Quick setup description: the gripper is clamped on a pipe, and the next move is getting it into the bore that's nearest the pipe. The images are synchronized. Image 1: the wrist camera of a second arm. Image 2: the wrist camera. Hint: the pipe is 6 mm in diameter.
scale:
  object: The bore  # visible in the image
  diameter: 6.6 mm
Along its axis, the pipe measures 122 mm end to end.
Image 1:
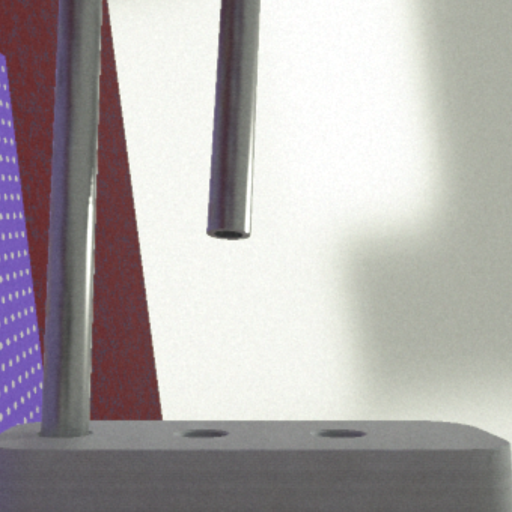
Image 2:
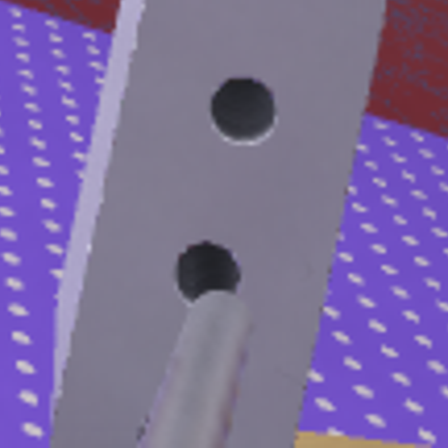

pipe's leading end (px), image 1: (228, 234)
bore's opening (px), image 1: (201, 433)
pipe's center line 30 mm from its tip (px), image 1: (238, 38)
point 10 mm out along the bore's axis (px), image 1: (201, 352)
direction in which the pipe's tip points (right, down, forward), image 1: [-0.06, 0.94, -0.35]
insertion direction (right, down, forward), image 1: [0.00, 0.98, -0.20]
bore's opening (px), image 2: (207, 276)
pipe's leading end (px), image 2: (220, 324)
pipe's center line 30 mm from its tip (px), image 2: (191, 418)
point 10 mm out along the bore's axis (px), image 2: (213, 309)
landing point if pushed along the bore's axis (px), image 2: (205, 239)
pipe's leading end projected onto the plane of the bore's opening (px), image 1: (229, 432)
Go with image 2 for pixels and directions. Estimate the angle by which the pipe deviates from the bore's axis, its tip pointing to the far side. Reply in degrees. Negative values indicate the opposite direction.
6
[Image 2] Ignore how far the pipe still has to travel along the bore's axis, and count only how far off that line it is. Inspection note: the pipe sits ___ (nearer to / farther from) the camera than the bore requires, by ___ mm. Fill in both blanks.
Nearer to, 4 mm
